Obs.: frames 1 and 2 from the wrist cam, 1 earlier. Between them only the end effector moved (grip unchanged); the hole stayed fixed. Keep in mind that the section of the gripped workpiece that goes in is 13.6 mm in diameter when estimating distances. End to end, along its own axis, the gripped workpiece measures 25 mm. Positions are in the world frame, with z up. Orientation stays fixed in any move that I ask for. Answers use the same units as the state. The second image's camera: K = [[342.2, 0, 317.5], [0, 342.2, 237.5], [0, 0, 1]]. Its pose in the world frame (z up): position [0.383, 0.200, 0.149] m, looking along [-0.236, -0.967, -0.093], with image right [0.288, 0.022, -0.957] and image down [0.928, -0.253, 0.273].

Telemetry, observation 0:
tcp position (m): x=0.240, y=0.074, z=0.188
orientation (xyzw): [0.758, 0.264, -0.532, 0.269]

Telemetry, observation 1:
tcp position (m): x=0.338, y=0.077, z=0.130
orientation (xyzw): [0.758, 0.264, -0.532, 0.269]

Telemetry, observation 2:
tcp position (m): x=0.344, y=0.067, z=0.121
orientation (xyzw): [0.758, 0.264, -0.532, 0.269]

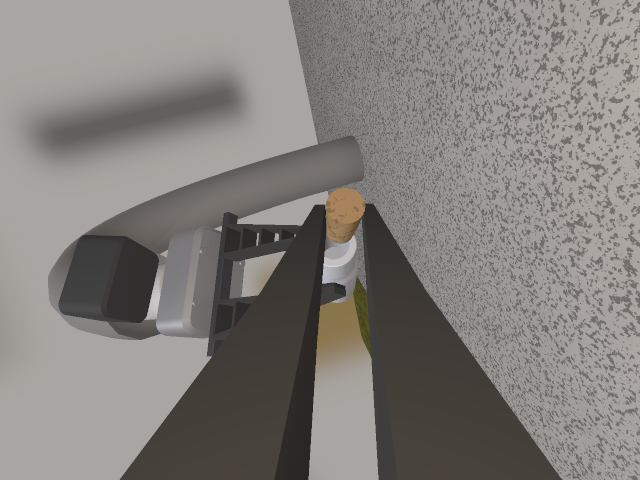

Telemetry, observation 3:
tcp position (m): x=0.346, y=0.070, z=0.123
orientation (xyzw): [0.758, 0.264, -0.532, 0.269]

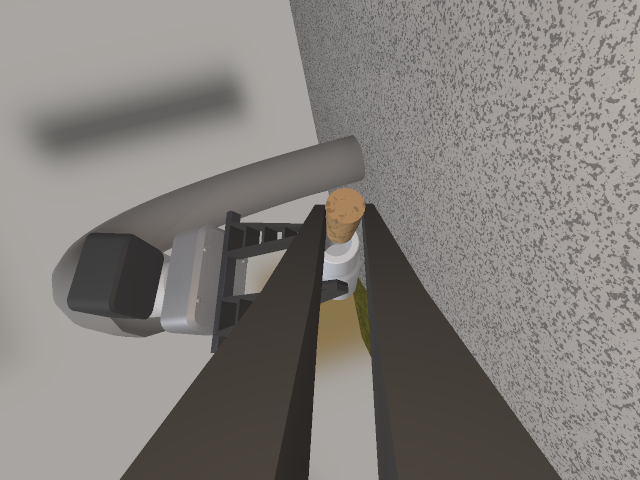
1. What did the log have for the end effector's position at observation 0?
x=0.240, y=0.074, z=0.188

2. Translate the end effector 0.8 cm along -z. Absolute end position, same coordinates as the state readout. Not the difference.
x=0.346, y=0.070, z=0.115

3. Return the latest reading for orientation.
[0.758, 0.264, -0.532, 0.269]

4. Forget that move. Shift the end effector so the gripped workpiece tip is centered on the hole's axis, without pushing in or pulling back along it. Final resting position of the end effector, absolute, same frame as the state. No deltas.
x=0.347, y=0.070, z=0.125
